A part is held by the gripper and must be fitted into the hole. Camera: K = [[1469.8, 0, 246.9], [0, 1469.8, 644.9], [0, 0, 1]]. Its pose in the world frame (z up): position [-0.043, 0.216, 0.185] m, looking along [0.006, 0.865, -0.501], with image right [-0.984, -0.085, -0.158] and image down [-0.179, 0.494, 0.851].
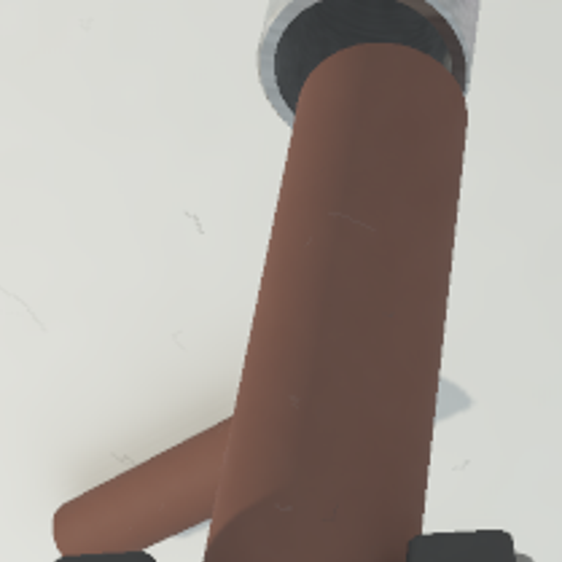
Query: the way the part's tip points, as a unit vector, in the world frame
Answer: [0.00, 0.03, -1.00]
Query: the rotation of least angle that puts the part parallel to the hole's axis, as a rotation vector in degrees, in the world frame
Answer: [-2, 0, 0]
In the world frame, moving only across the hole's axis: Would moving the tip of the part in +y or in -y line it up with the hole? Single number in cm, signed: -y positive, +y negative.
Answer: 0.18
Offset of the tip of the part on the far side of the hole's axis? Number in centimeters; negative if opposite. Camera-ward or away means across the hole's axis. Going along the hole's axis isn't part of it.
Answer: 0.19
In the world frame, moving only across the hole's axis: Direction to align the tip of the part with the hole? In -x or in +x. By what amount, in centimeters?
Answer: +x, 0.26 cm
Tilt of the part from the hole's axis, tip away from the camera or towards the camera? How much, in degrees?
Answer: Away, 2°
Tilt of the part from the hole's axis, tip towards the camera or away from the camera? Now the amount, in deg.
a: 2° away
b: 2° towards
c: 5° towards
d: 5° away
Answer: a
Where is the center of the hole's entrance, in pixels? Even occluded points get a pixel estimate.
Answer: (362, 73)
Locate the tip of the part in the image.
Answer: (383, 110)
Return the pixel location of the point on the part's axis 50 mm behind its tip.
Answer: (318, 515)
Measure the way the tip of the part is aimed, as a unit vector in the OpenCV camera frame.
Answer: [0.15, -0.84, 0.53]
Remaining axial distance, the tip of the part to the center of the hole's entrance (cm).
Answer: 0.25 cm
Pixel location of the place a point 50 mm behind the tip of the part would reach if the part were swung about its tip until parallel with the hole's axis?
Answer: (313, 525)
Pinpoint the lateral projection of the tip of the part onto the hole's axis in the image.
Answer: (359, 90)
